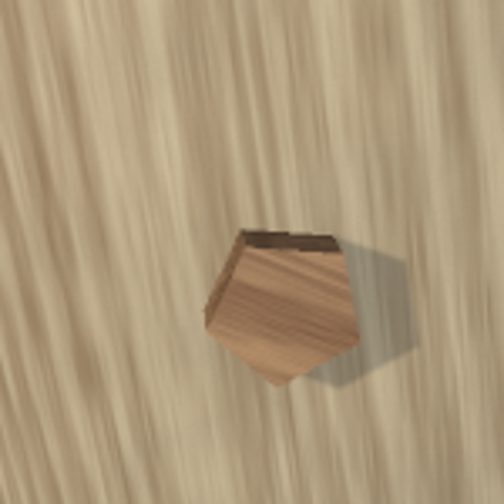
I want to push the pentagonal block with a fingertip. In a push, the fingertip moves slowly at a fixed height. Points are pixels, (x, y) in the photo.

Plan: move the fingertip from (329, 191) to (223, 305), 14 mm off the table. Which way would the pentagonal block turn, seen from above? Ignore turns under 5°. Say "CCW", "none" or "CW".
CCW
